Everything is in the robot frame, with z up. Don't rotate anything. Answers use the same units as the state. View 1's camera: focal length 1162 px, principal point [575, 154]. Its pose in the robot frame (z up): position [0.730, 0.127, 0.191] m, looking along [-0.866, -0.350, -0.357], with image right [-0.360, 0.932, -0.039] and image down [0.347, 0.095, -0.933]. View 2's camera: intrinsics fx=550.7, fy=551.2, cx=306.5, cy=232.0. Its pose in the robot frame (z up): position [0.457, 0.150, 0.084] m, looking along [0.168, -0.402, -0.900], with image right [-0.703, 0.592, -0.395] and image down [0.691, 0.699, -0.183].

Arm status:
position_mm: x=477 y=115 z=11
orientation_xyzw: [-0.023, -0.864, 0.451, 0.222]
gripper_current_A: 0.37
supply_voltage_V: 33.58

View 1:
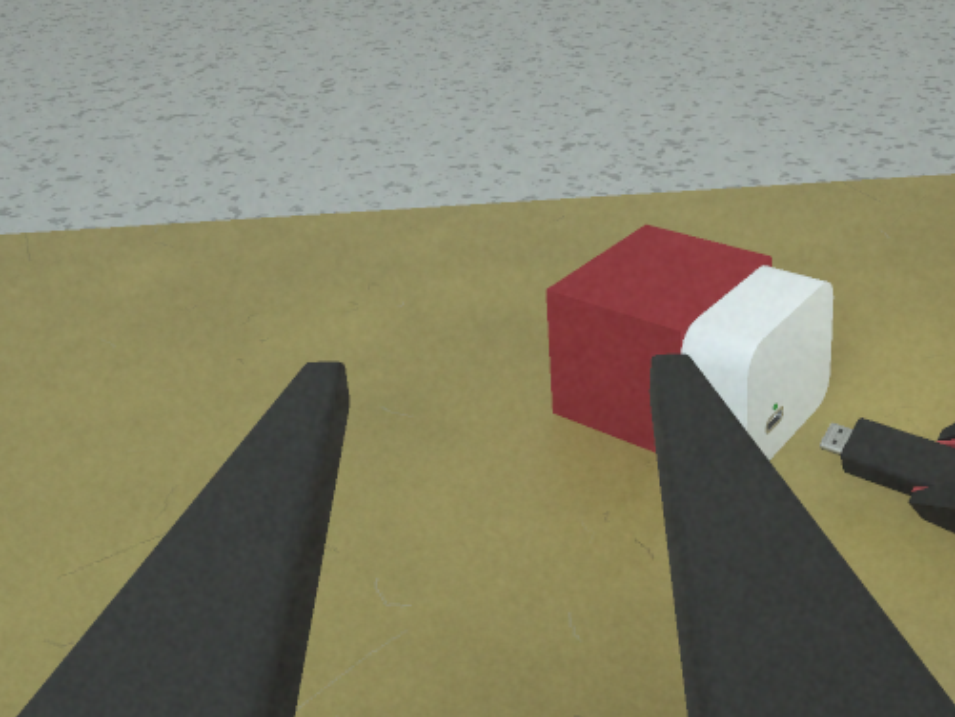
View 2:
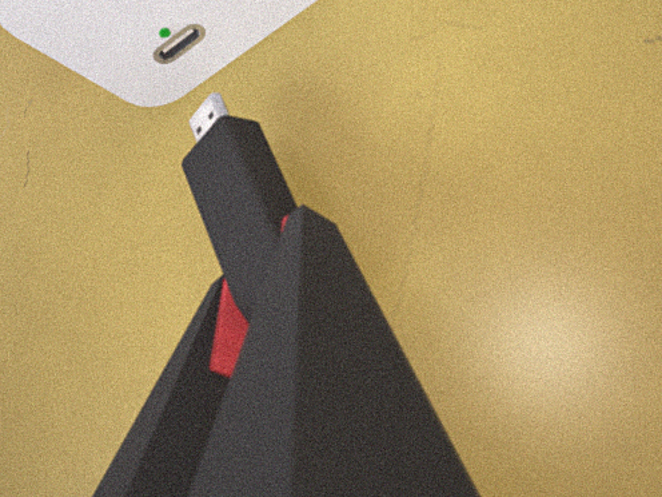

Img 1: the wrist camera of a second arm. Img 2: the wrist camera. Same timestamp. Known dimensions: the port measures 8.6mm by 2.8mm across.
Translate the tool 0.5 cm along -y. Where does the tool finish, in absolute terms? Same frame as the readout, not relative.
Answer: x=477 y=110 z=11
